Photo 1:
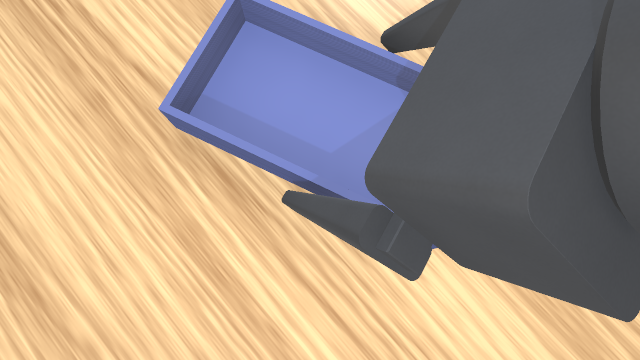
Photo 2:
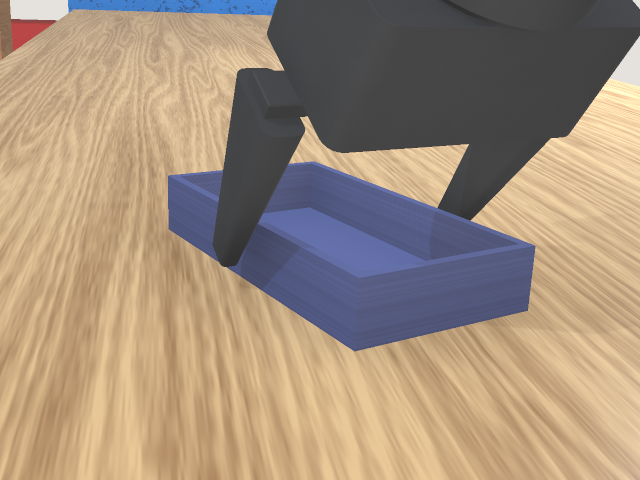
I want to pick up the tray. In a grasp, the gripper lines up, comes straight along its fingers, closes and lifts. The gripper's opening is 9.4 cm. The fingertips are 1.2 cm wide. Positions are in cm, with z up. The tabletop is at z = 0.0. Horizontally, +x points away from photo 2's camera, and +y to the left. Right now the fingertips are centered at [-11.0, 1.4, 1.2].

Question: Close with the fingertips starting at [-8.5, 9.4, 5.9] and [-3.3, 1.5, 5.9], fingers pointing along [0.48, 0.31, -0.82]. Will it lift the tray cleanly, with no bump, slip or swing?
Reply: No.
